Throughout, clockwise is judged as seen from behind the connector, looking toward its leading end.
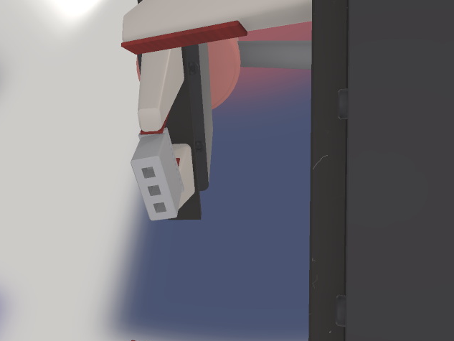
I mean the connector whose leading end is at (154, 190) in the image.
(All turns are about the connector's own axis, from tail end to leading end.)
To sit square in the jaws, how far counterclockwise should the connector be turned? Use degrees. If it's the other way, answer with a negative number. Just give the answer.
8
